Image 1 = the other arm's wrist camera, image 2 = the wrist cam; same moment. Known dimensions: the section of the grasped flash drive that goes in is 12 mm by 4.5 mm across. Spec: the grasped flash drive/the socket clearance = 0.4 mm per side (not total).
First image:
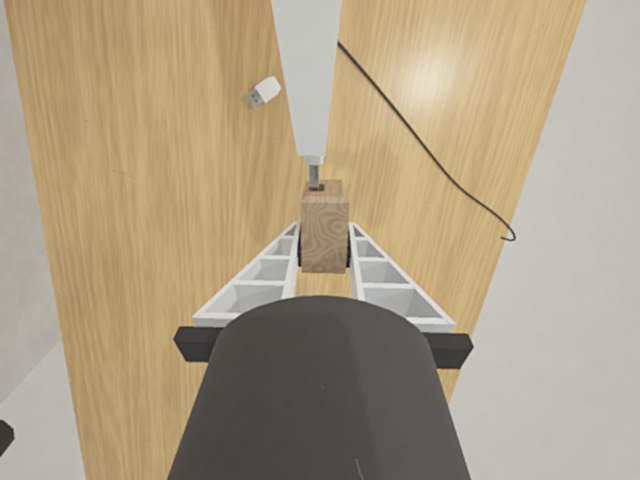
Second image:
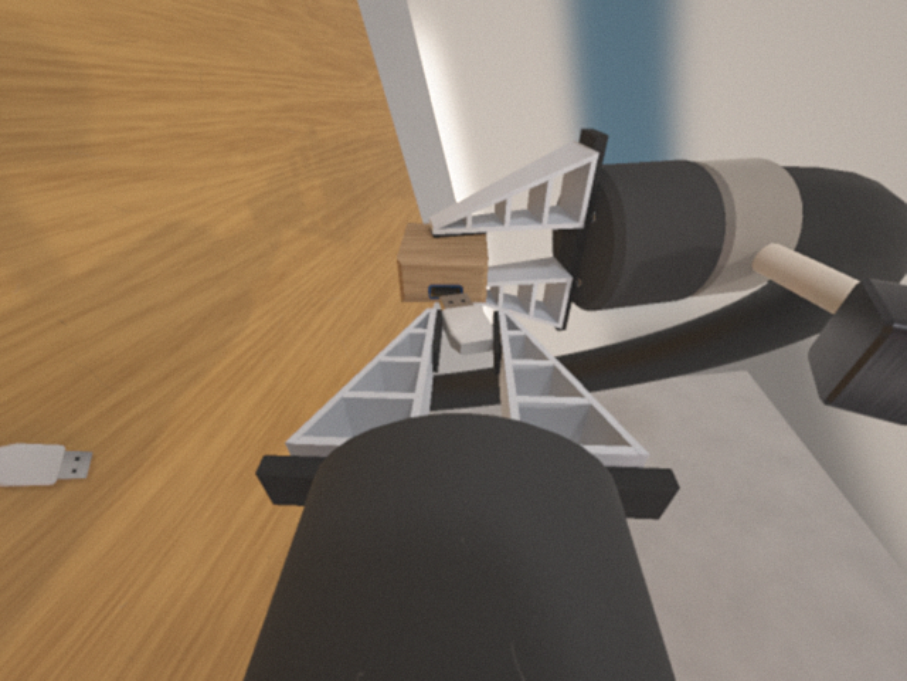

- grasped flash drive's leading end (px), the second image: (453, 299)
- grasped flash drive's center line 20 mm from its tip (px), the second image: (466, 326)
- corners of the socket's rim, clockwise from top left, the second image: (430, 286), (460, 287), (460, 297), (431, 297)
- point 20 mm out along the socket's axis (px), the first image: (317, 144)
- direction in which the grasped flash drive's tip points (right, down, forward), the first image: [-0.01, 0.75, 0.66]
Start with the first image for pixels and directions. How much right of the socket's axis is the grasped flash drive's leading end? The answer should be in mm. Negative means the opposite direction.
-1
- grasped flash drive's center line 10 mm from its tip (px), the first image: (314, 161)
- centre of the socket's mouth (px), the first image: (317, 187)
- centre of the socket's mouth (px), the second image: (445, 292)
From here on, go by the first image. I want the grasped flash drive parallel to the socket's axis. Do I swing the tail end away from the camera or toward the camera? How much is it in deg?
away, 16 degrees
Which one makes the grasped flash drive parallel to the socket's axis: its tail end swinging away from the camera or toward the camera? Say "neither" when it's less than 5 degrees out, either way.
away
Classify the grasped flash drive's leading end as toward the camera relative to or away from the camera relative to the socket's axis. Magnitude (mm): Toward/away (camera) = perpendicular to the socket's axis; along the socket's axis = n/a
toward, 3 mm
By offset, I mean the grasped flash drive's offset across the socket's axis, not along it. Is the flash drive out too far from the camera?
No
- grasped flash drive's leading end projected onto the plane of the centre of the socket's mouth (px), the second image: (453, 294)
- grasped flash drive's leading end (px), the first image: (314, 181)
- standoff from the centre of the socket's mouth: 4 mm
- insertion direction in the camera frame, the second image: [0.03, -0.62, 0.78]
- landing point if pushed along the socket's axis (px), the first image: (314, 189)
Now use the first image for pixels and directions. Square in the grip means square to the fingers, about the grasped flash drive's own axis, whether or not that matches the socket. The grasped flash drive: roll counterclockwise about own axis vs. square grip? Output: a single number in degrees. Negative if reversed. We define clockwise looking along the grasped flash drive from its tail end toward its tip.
-1
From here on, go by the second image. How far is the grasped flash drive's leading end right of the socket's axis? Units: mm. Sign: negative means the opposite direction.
3
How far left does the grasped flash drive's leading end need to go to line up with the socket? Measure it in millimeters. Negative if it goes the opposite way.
3
